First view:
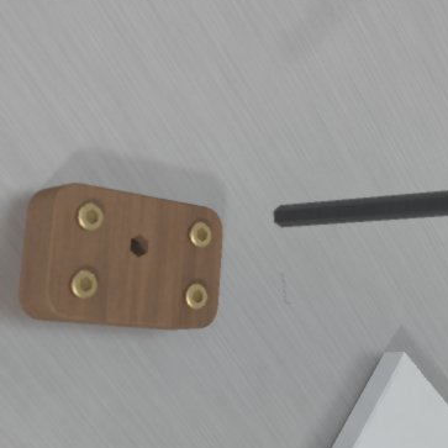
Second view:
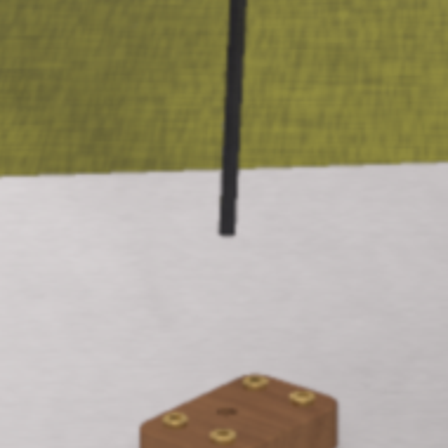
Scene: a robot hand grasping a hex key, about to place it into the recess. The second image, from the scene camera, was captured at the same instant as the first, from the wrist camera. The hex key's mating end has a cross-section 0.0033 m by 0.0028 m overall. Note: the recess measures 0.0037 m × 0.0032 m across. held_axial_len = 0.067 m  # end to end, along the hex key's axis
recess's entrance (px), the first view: (139,245)
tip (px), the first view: (280,216)
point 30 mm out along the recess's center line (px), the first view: (263,229)
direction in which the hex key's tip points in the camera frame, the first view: [-0.81, 0.07, 0.58]
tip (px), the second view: (226,234)
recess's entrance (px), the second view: (227,411)
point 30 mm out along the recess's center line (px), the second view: (226,242)
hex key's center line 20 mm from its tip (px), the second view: (232,118)
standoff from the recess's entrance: 29.9 mm
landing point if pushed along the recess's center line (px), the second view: (228,402)
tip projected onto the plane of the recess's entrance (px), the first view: (156,234)

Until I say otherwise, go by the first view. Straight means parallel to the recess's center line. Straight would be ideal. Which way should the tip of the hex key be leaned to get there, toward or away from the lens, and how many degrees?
Away from the lens, 1.6°

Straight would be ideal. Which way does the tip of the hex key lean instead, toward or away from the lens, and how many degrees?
Toward the lens, 1.6°

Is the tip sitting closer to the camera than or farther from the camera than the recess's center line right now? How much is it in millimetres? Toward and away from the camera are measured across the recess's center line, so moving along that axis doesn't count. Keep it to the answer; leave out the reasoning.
3.4 mm farther

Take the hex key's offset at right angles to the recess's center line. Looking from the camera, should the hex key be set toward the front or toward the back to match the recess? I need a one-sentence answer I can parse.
It should be set toward the front.

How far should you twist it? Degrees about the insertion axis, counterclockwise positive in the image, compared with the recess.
-11.9

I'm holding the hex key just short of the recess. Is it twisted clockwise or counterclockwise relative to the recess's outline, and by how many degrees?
Counterclockwise, 11.9 degrees.

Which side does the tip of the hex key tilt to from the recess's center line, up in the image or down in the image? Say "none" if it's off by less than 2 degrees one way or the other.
up

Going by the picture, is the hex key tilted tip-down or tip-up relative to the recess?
tip-up

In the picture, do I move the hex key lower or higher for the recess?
Move it lower in the picture.

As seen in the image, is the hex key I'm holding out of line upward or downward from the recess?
upward
